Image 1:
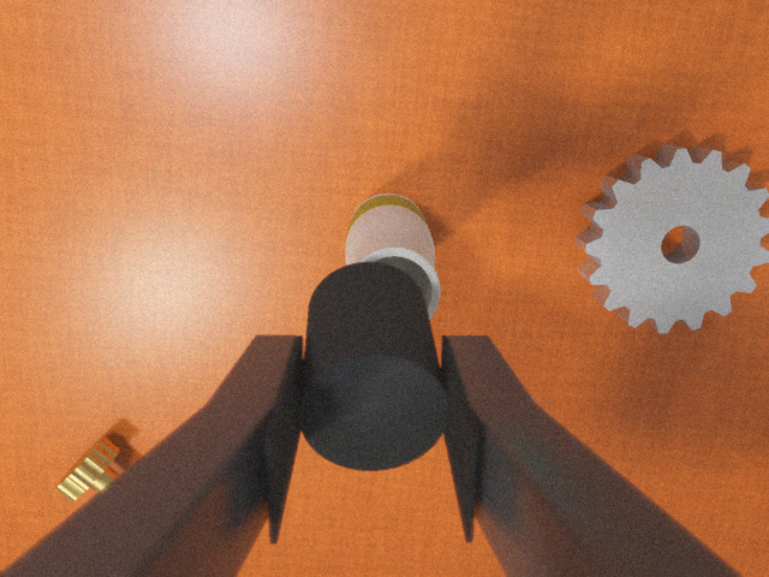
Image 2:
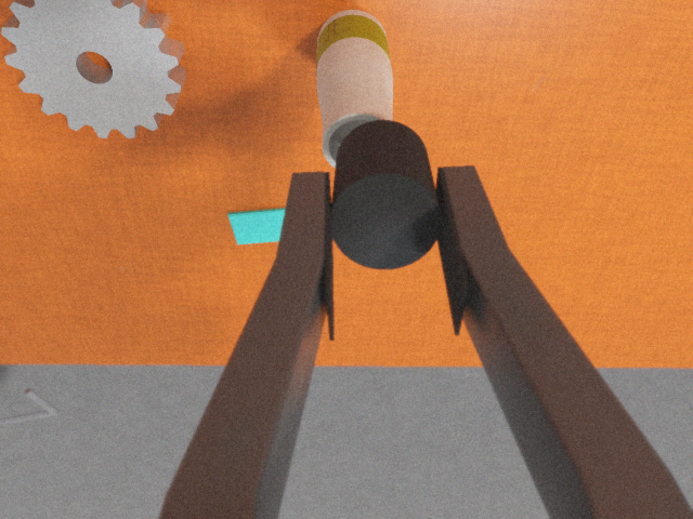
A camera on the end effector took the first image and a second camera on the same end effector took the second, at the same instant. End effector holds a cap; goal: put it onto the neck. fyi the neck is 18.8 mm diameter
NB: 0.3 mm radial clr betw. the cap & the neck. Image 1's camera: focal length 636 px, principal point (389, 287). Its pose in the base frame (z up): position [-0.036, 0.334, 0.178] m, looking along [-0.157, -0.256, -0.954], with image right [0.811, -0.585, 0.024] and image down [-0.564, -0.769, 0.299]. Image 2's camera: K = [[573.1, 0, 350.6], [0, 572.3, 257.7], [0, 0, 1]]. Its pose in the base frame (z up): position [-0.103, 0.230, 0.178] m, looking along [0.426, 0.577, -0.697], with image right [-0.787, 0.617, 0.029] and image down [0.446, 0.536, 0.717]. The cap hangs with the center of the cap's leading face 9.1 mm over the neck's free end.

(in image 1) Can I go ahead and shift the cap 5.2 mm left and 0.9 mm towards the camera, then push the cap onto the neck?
No. That move goes the wrong way. Tilt the cap's back end 12° towards the camera, pivoting on its leading end. Shift the cap 5.2 mm right and 0.9 mm towards the camera. Then slide it straight on.
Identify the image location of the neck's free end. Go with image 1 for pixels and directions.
(393, 293)
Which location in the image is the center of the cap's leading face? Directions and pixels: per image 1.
(367, 313)
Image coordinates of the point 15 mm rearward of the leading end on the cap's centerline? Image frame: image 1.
(370, 361)
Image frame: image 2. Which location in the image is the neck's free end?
(359, 146)
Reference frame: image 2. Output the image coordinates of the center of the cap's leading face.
(381, 163)
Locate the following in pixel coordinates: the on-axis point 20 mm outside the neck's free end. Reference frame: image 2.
(362, 197)
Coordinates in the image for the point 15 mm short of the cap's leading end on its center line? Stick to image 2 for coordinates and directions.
(383, 192)
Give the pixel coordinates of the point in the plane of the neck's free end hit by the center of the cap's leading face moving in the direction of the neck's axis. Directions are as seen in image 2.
(379, 142)
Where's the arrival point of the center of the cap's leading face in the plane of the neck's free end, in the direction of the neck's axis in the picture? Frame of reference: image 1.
(368, 298)
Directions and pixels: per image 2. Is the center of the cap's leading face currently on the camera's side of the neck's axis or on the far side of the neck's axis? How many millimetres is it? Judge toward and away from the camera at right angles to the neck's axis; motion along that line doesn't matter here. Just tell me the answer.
camera's side, 0.7 mm
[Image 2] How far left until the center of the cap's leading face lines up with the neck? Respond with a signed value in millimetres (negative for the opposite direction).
5.3
